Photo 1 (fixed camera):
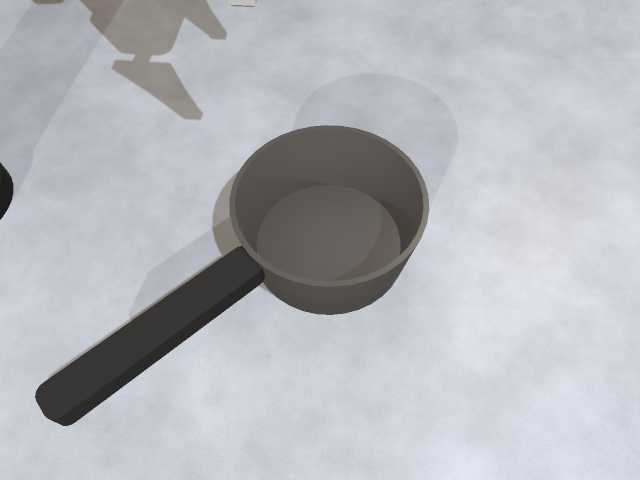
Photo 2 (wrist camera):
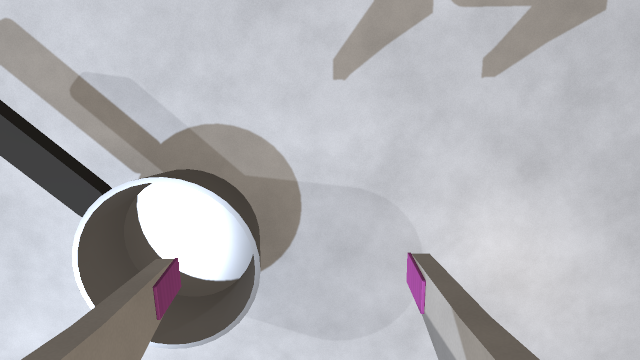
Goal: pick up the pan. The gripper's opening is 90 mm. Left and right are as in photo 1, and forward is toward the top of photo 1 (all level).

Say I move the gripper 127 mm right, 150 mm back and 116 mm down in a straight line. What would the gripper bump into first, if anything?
Nothing
